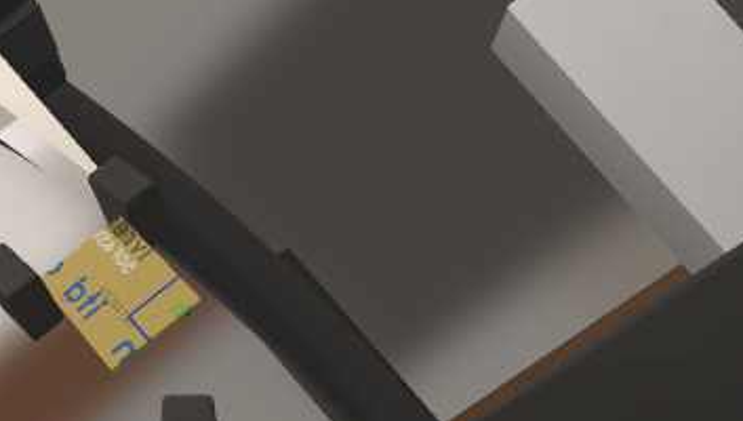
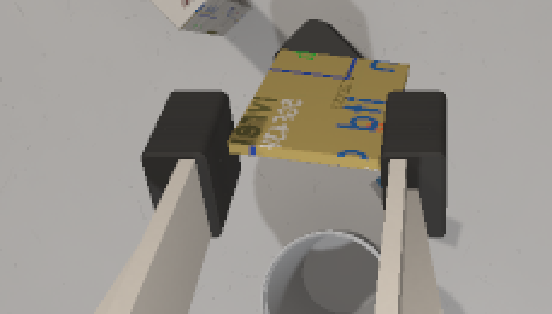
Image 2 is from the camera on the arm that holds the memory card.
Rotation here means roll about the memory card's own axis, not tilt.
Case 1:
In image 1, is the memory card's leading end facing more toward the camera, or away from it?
Toward
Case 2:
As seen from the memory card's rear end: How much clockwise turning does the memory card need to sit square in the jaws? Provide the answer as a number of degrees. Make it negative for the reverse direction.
-5.0
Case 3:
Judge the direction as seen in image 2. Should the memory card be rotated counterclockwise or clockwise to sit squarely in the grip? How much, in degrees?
Counterclockwise, 5.0 deg
